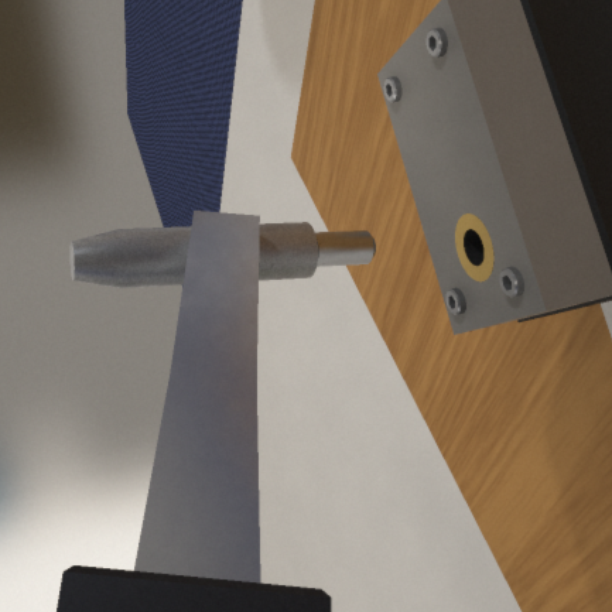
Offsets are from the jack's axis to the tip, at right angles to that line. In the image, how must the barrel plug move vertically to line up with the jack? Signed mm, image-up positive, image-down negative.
-4 mm
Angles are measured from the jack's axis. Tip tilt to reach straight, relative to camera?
4° toward the camera.
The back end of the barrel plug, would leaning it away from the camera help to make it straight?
Yes
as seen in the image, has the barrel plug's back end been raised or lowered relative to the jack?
it's been raised.
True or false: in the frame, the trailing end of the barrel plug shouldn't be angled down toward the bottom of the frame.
False
